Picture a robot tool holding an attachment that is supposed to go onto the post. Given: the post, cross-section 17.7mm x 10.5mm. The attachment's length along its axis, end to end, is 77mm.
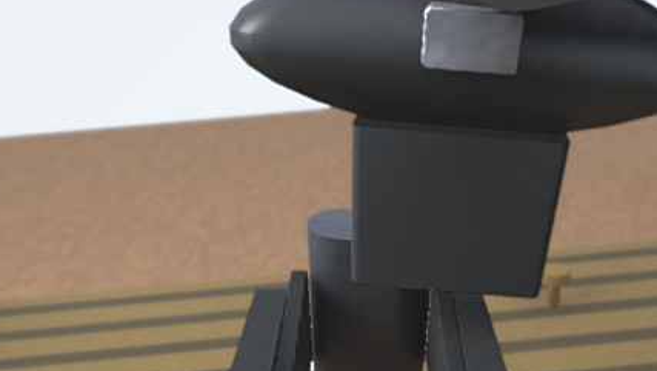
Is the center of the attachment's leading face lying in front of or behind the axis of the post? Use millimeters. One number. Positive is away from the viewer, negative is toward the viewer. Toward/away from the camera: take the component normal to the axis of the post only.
-11

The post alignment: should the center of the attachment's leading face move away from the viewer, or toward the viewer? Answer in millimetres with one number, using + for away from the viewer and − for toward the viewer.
+11

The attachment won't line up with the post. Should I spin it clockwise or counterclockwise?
Spin it 2° counterclockwise.

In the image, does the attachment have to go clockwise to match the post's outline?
No.
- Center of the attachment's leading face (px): [446, 263]
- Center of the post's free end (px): [371, 225]
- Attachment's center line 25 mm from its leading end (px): [468, 41]
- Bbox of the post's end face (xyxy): [307, 208, 435, 243]

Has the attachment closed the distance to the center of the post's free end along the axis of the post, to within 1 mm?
Yes
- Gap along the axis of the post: 0 mm
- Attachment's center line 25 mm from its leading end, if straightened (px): [468, 41]
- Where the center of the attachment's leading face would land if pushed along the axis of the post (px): [446, 264]
